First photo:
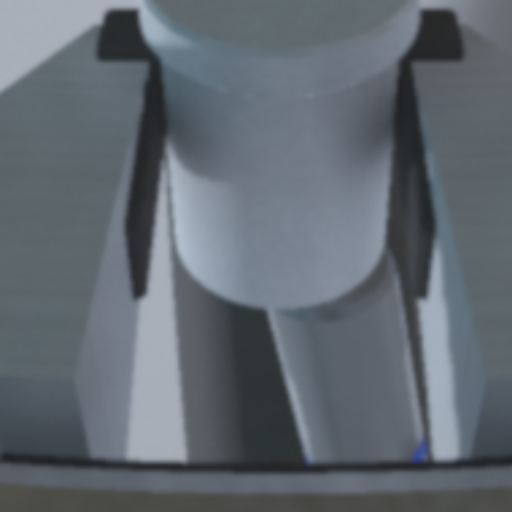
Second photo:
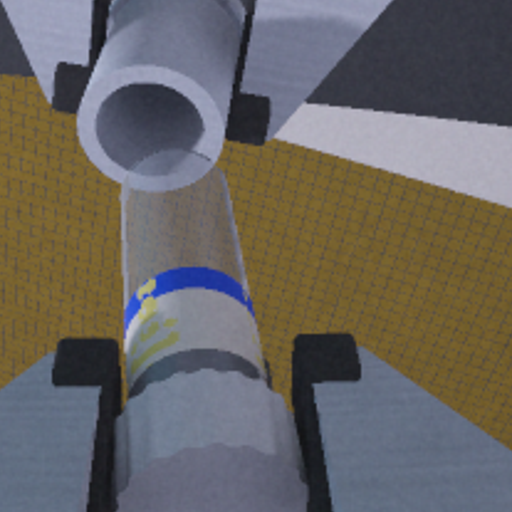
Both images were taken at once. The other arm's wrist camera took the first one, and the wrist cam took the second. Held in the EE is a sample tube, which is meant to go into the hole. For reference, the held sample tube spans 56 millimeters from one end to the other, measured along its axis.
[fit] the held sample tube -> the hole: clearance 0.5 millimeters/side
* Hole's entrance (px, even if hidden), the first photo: (280, 231)
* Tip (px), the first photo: (327, 269)
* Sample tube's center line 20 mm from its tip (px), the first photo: (354, 395)
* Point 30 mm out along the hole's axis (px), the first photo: (280, 410)
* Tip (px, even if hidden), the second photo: (174, 192)
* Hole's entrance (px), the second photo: (149, 130)
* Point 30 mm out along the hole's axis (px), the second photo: (110, 271)
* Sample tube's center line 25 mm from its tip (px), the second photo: (187, 307)
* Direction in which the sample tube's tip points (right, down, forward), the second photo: [-0.10, -0.54, 0.83]
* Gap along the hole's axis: 9 mm
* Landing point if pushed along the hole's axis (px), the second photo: (182, 155)
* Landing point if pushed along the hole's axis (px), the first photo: (329, 208)
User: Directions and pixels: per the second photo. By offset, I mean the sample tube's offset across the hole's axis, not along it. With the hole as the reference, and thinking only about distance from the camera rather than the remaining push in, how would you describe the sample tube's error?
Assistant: Further from the camera than the target
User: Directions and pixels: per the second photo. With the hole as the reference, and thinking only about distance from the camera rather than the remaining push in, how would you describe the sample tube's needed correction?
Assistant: Closer to the camera
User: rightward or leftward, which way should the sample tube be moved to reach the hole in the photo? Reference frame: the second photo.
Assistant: leftward
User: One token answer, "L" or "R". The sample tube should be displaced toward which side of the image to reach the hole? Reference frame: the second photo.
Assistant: L
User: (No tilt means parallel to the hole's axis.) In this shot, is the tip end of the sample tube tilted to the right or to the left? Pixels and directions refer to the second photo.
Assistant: It's tilted to the left.
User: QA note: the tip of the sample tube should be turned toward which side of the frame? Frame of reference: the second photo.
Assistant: Right
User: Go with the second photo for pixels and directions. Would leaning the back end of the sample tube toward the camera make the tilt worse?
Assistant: Yes
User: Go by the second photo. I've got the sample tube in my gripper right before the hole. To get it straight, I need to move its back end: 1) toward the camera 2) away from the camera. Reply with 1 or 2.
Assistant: 2
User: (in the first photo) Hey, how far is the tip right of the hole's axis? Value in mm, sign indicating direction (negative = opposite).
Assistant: 5
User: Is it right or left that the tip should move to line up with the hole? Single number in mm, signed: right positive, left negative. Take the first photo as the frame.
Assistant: -5
